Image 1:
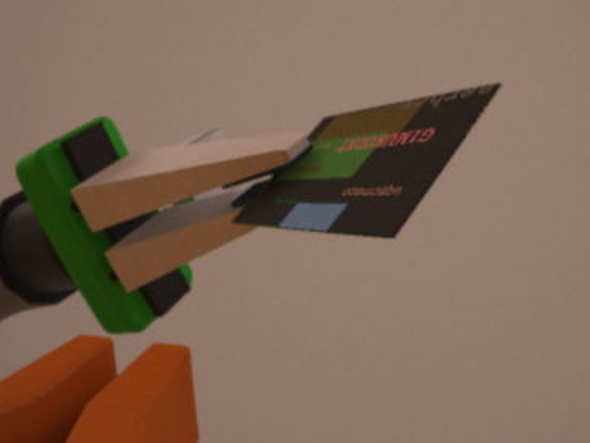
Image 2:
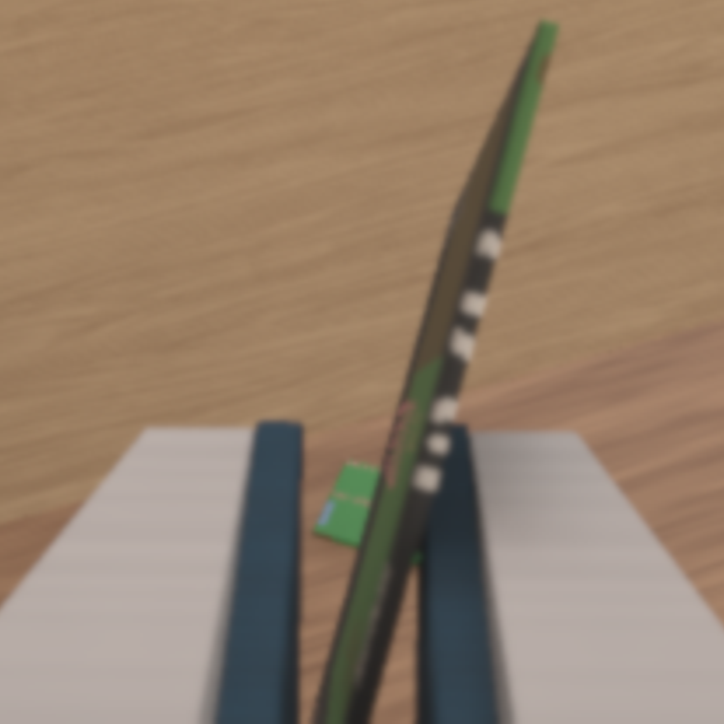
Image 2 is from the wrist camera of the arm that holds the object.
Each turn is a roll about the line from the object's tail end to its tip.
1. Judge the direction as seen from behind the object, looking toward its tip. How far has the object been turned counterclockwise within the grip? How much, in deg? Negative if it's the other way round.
-16
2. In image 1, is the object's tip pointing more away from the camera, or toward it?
toward
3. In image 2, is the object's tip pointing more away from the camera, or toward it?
away
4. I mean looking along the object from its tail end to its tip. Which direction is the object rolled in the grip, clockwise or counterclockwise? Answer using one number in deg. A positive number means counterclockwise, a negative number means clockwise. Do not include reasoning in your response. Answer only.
-16
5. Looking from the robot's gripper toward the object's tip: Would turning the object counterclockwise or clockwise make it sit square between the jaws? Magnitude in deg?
counterclockwise, 16°
